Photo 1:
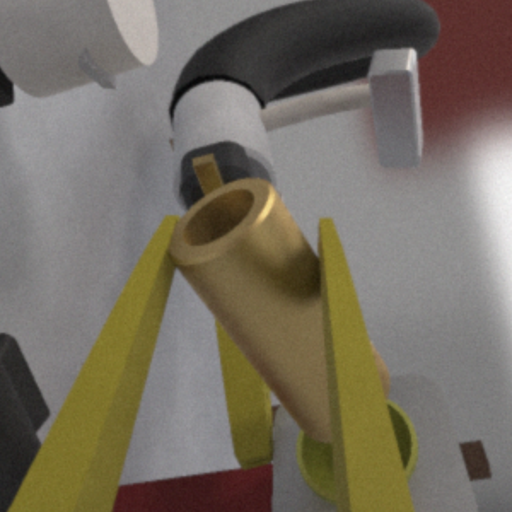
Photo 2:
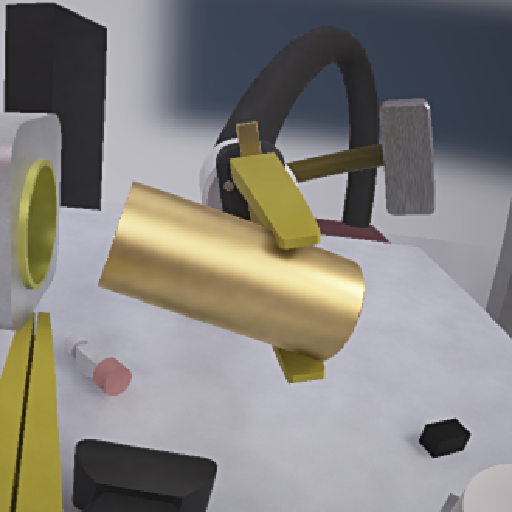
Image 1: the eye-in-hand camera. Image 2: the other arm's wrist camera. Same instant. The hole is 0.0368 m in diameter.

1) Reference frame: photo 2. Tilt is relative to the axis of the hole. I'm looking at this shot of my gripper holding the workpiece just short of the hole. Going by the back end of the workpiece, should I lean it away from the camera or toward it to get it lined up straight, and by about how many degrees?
Toward the camera, 6°

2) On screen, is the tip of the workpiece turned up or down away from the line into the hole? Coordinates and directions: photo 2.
up

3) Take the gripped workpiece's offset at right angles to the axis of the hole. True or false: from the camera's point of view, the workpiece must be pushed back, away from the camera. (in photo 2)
True

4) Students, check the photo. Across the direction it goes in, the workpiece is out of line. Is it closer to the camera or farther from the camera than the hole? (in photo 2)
Closer

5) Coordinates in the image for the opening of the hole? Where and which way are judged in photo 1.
(355, 442)

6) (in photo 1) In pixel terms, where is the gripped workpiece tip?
(341, 392)

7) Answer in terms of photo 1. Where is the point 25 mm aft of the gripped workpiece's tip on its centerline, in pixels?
(305, 340)

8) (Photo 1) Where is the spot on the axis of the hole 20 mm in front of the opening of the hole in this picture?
(344, 400)

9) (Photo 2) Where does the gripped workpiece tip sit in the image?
(115, 233)

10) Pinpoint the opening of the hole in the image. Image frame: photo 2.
(43, 225)

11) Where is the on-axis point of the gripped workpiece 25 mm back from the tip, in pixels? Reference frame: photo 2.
(193, 260)

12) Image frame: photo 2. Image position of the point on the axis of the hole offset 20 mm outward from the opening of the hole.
(107, 230)

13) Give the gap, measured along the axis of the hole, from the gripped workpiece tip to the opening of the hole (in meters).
0.0225

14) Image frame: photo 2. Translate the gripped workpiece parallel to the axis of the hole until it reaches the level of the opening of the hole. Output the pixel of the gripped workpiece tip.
(42, 227)

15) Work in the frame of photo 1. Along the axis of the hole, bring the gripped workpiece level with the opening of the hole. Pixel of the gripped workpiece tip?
(353, 439)
